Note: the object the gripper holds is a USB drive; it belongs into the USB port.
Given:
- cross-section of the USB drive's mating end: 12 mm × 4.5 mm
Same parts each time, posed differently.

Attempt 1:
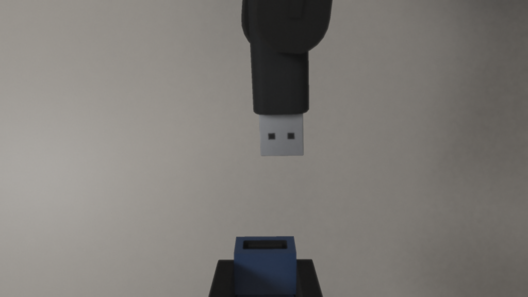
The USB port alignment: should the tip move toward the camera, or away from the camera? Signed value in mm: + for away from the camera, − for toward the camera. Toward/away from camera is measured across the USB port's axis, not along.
-6

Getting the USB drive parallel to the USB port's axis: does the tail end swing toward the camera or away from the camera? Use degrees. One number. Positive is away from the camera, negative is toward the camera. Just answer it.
0
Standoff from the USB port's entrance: 25 mm

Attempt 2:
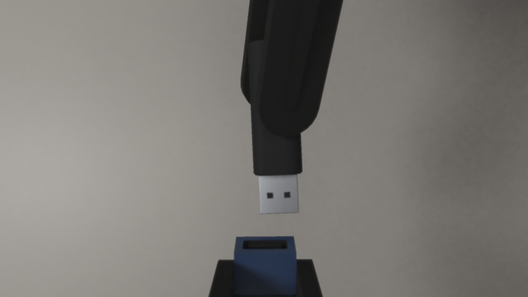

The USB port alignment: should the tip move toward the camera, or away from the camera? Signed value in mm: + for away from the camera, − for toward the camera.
-12

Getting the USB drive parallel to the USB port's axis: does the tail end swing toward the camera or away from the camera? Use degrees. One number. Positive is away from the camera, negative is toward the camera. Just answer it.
-15
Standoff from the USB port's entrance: 5 mm

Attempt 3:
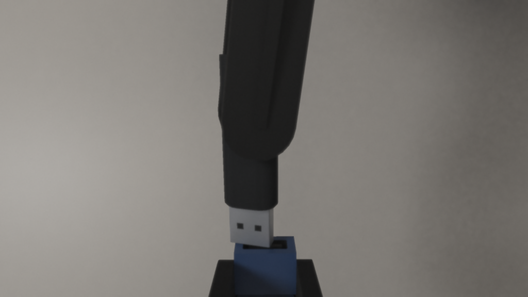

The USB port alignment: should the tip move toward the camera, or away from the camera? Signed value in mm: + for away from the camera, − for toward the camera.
-2

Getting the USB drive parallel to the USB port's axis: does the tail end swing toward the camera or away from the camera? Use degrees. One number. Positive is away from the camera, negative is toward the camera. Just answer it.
0
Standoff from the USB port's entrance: 0 mm

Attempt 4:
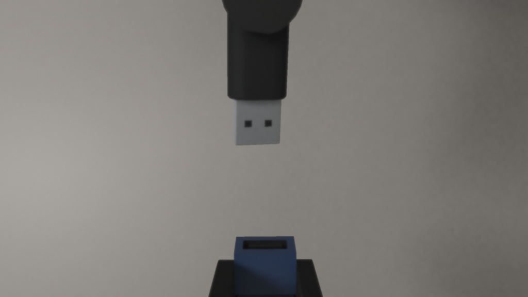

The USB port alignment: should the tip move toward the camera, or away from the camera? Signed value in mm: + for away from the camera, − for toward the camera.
0

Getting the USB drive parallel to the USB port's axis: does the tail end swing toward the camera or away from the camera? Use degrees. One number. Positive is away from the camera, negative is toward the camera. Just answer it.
1
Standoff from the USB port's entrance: 30 mm

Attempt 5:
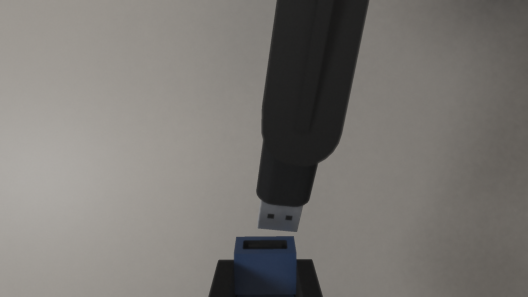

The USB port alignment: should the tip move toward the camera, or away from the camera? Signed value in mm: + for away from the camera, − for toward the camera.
-7

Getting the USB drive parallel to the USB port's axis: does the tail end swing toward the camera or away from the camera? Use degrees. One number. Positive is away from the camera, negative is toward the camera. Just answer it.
19
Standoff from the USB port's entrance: 3 mm

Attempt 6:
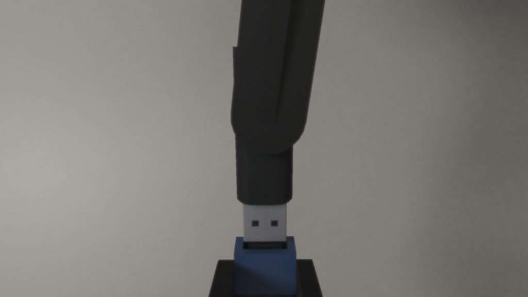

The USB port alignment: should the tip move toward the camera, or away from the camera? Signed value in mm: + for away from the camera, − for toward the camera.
0

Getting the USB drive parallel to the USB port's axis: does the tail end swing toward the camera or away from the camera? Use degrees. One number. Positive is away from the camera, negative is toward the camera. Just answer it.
0
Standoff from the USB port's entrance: 2 mm
